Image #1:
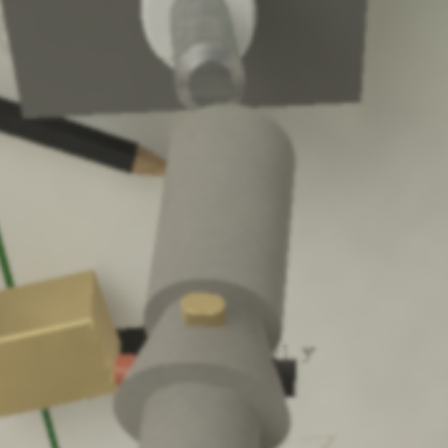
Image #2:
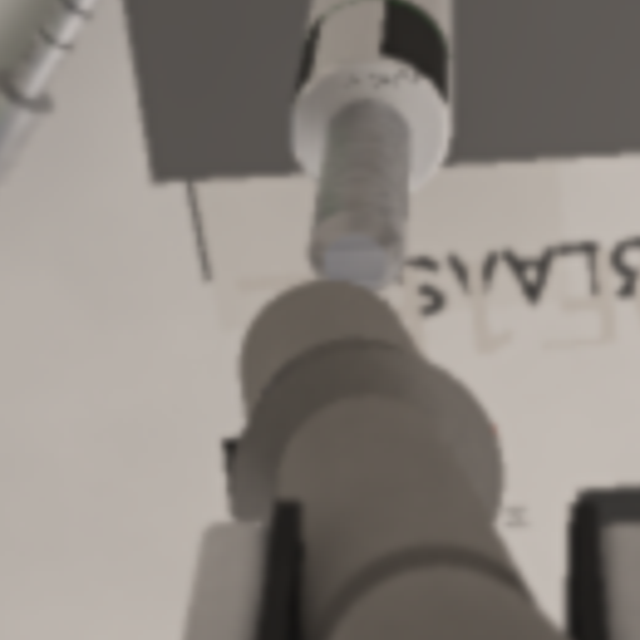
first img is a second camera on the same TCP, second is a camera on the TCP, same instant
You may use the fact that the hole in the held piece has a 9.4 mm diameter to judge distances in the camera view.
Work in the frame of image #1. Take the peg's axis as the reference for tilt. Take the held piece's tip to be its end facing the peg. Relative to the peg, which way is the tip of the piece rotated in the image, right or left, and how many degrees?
Right, 12 degrees

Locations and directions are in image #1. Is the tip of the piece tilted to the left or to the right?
The tip is tilted to the right.

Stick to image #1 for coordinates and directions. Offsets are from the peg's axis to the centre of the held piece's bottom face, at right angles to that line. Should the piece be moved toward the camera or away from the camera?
toward the camera

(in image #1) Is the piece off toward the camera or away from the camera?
away from the camera

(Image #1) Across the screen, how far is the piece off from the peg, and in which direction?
1.1 mm to the right

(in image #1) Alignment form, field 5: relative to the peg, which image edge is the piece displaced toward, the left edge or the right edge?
Right edge

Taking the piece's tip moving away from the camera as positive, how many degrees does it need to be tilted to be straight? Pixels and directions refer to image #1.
18°

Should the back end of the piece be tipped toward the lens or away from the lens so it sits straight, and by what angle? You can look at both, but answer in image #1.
Toward the lens, 18°

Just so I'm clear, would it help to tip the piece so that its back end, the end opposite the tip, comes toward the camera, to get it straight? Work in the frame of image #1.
Yes
